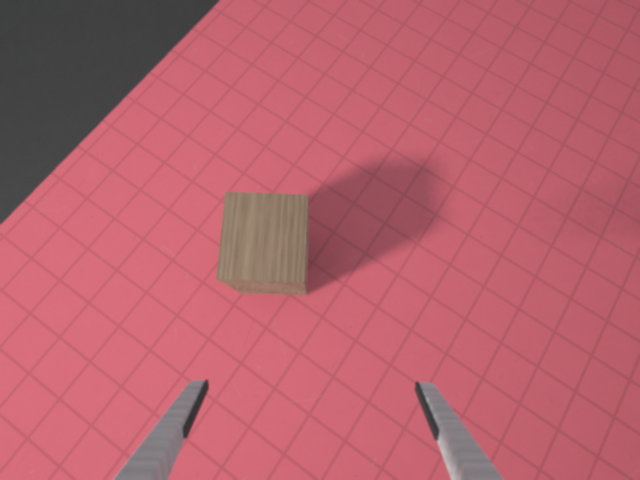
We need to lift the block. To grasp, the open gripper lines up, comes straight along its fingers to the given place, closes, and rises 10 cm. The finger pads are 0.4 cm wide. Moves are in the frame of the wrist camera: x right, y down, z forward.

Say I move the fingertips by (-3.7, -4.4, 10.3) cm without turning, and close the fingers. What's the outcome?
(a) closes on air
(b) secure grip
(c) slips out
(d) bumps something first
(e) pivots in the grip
b

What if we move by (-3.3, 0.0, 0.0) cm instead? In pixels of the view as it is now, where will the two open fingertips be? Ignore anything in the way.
(119, 383) and (326, 385)

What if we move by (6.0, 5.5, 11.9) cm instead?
(346, 392) and (453, 393)
